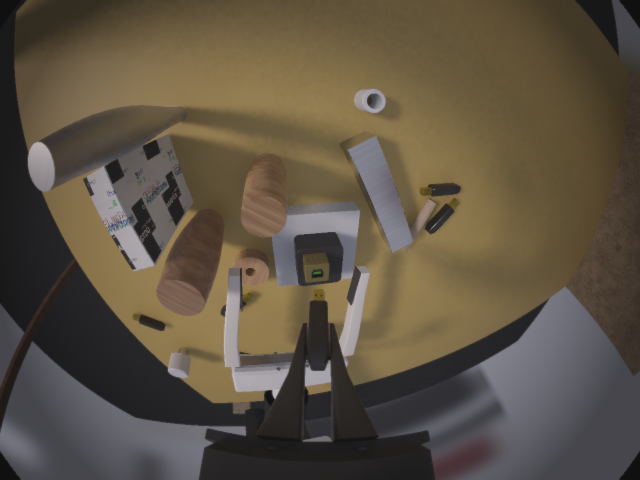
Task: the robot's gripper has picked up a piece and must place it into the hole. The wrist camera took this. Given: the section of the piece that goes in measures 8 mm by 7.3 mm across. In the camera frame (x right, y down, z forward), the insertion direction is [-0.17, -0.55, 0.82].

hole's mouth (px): [317, 273]
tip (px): [318, 292]
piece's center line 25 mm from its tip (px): [318, 323]
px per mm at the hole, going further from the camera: 0.9
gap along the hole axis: 42.0 mm
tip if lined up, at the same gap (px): [327, 311]
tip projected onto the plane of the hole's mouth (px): [309, 254]
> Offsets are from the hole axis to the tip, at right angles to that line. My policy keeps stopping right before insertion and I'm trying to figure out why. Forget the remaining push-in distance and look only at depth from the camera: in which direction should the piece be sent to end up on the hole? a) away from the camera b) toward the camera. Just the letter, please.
a
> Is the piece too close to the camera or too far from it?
Too close
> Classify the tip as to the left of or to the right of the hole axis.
left
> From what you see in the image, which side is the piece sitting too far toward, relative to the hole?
The left
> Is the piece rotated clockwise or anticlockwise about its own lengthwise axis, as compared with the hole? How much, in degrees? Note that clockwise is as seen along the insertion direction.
Can't tell exactly from this view: somewhere between 11° clockwise and 23° anticlockwise. A closer look or another angle would help.
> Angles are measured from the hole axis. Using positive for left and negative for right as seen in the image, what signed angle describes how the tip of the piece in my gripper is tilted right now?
-10°
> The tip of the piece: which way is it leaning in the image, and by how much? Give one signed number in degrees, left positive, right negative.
-10°
